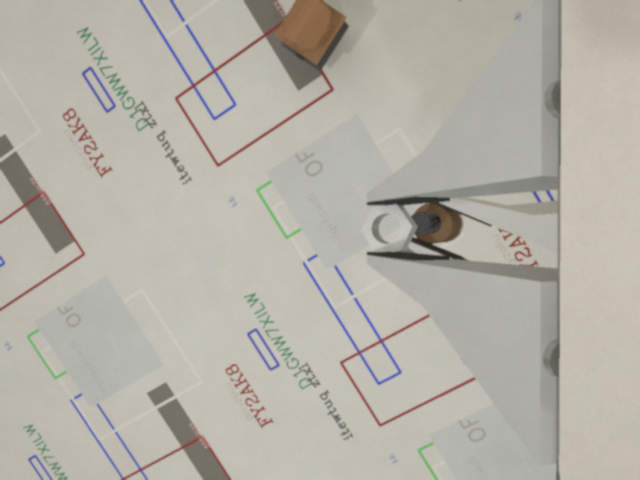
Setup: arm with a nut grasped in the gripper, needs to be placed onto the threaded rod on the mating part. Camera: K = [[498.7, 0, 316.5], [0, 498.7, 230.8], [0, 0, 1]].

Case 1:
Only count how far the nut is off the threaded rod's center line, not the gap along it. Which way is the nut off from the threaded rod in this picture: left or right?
left

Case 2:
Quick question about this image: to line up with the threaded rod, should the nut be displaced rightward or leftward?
It should be displaced rightward.

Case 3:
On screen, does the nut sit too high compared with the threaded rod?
No
